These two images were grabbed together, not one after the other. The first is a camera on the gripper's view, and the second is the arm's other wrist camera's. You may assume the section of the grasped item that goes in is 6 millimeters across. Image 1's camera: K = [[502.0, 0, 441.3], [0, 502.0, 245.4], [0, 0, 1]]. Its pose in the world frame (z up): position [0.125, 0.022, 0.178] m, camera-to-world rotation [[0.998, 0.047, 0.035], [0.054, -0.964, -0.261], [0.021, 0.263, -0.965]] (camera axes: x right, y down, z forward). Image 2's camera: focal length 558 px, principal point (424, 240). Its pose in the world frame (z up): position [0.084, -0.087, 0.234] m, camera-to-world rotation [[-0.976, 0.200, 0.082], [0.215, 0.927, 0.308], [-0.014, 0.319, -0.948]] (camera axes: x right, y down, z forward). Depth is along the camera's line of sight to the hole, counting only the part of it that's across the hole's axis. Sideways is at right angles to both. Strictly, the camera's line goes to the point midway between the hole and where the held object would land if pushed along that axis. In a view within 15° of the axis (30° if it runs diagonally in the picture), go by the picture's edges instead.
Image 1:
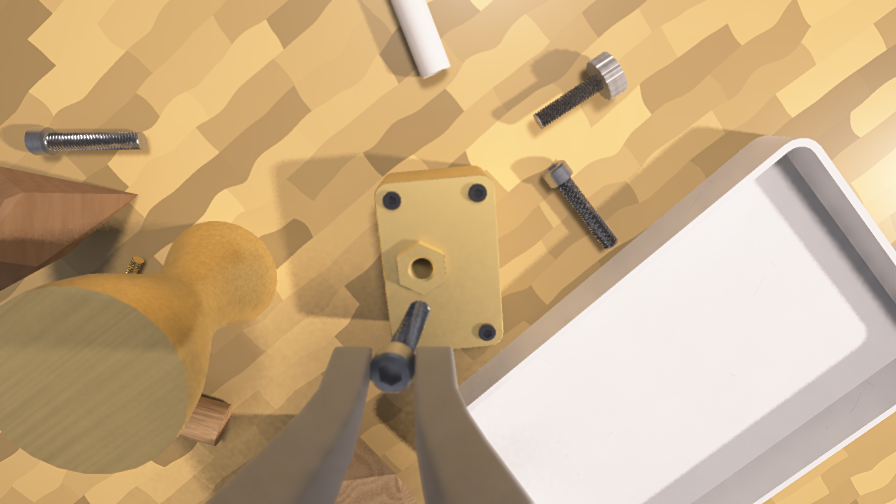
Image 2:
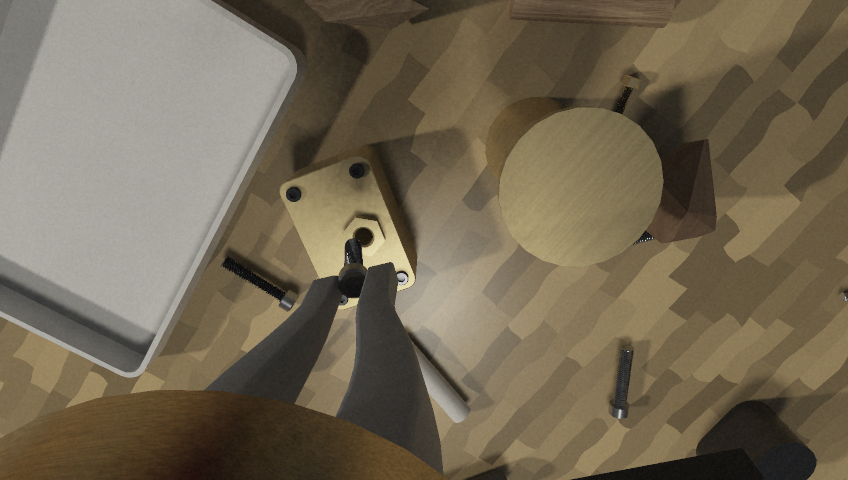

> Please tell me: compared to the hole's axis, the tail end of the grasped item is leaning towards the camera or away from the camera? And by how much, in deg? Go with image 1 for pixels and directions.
Towards, 0.6°
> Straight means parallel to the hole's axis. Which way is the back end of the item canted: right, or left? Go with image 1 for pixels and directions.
It's canted left.
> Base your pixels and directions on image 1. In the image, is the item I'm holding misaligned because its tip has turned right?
Yes
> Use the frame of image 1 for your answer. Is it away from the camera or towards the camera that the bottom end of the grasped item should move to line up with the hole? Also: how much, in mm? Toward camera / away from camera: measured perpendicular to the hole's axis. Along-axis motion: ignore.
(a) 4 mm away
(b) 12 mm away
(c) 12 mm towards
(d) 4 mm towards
d
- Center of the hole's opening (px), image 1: (421, 269)
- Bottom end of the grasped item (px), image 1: (419, 309)
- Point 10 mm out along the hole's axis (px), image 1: (421, 279)
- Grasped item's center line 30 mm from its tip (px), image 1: (396, 361)
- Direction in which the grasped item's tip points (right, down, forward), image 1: [0.12, -0.24, 0.96]
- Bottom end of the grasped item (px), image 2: (353, 245)
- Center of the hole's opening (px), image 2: (363, 237)
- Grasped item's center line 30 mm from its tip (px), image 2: (354, 277)
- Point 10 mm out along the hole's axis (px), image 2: (360, 245)
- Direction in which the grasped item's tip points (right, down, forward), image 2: [-0.13, -0.30, 0.95]
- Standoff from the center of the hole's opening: 22 mm
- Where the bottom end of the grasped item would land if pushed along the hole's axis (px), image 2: (360, 226)
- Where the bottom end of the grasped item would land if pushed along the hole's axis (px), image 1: (420, 282)
